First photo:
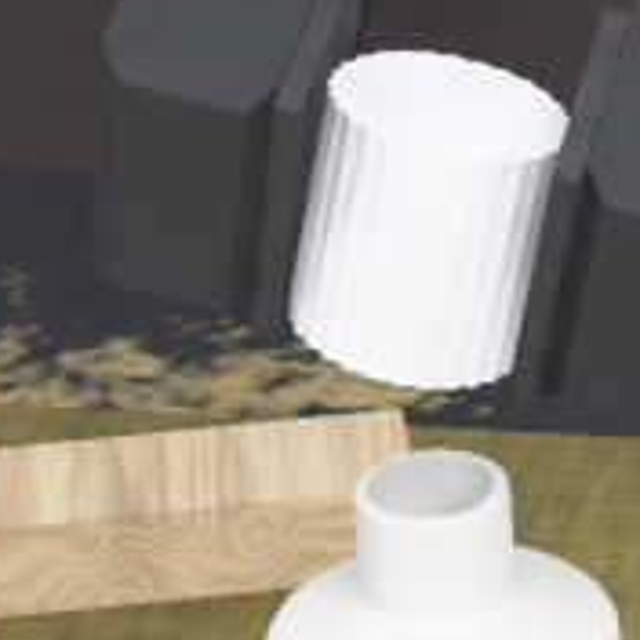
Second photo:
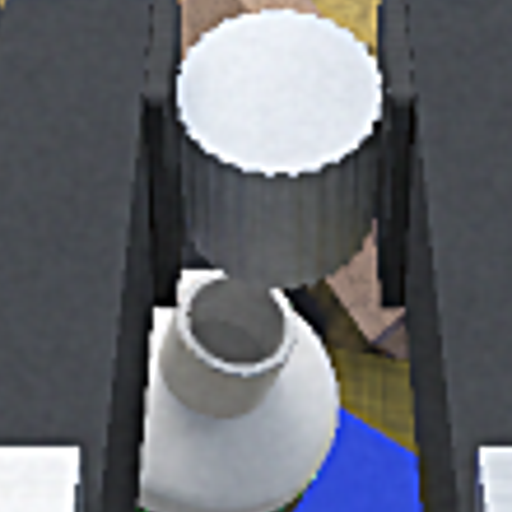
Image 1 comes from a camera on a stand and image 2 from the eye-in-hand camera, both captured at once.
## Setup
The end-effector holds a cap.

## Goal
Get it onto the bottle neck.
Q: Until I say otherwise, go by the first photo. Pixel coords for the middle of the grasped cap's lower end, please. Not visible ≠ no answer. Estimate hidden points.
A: (405, 328)
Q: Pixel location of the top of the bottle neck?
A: (430, 485)
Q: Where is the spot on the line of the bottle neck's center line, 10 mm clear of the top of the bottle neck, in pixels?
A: (422, 375)
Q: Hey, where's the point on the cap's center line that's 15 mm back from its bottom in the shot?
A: (441, 153)
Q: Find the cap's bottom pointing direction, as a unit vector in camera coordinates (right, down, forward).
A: [-0.19, 0.79, 0.58]
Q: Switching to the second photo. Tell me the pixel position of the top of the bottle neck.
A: (237, 320)
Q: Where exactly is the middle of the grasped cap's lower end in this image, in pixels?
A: (279, 208)
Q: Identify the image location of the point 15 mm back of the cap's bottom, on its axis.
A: (279, 115)
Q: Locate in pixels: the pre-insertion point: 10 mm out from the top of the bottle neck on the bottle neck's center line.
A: (260, 269)
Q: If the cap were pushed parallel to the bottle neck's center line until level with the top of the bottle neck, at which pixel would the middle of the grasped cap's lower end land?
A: (241, 293)
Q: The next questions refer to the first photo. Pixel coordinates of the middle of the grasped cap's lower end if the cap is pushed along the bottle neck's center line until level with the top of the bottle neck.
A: (418, 505)
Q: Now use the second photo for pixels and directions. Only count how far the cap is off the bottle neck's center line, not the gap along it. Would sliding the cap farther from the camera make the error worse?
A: Yes
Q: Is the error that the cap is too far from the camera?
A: Yes
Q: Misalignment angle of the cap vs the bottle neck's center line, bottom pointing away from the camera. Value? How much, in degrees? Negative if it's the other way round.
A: 6
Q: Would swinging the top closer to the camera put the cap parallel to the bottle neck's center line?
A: no
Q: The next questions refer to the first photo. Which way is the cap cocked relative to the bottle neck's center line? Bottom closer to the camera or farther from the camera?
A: farther
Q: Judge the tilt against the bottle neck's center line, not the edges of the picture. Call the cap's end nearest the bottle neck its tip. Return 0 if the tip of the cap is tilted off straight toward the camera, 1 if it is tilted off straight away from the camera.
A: 1
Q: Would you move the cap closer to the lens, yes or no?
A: No
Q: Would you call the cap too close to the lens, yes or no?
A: Yes
